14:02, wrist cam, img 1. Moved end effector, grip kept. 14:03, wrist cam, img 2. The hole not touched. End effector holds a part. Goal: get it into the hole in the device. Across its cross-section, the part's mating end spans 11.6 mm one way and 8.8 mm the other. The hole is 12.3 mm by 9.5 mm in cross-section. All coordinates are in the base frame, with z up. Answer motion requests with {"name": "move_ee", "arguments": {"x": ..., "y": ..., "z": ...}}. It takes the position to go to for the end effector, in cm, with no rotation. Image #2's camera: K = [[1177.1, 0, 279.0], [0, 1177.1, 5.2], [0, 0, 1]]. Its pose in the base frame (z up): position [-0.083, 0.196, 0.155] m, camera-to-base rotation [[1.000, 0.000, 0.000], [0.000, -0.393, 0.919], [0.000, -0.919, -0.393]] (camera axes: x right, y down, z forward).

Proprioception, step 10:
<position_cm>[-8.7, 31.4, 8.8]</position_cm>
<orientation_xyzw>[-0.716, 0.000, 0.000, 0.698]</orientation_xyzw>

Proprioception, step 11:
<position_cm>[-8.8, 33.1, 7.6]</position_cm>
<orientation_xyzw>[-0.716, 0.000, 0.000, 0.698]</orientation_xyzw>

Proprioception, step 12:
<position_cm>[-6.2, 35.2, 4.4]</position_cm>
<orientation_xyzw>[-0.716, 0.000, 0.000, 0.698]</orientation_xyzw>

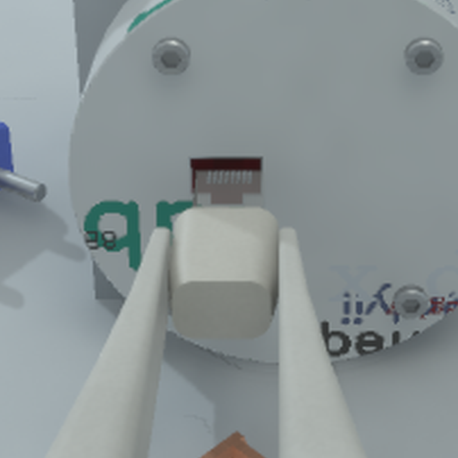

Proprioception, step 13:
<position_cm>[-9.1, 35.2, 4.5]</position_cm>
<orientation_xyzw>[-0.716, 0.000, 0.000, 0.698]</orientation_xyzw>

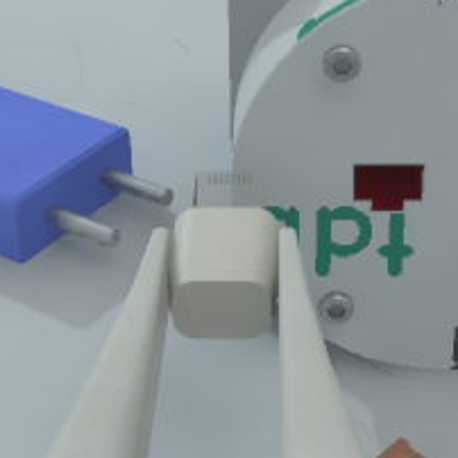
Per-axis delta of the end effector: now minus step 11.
[-0.3, 2.1, -3.1]
